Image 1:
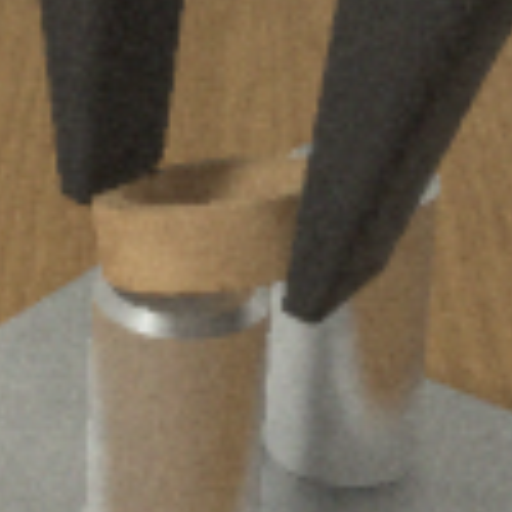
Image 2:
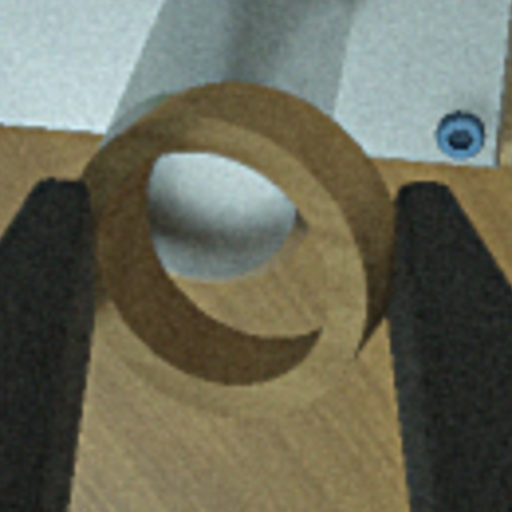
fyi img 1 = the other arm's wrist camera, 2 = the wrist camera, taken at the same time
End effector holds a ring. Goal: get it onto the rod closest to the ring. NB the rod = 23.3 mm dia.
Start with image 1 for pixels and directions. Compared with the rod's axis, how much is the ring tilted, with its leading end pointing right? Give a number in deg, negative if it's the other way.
10
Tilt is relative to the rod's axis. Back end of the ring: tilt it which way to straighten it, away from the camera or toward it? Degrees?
Toward the camera, 14°
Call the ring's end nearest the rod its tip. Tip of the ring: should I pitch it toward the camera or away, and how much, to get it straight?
Away, 14°
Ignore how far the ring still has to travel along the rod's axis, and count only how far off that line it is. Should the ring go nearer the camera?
No
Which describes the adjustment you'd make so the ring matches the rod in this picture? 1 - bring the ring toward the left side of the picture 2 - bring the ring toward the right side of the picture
1
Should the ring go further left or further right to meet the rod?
left
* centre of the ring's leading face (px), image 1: x=223, y=261
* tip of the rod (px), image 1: x=182, y=279
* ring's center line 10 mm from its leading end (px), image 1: x=213, y=183
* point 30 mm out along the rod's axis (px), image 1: x=191, y=65
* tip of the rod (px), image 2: x=201, y=199
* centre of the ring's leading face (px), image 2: x=254, y=228
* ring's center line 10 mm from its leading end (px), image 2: x=210, y=271
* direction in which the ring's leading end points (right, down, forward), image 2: [0.43, -0.34, 0.84]
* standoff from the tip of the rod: 4.7 mm
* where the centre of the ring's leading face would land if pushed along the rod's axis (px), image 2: x=260, y=203
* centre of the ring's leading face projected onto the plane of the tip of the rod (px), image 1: x=221, y=294
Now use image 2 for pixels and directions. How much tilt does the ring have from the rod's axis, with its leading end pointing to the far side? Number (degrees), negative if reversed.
3
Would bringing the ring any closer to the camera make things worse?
Yes
